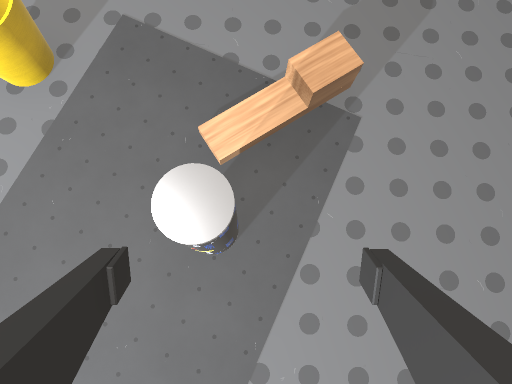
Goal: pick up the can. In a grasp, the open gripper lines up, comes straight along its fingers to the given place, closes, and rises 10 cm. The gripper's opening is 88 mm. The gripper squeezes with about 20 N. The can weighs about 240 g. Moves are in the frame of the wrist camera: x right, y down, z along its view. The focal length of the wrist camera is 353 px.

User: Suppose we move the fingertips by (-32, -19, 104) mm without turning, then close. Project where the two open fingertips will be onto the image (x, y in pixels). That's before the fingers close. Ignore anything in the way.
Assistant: (136, 203) and (267, 204)

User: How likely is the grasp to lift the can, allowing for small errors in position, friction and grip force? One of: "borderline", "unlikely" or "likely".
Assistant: likely

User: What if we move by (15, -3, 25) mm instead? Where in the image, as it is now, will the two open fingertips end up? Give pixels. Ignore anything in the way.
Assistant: (183, 245) and (377, 246)

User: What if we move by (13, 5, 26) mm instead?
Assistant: (179, 264) and (373, 264)
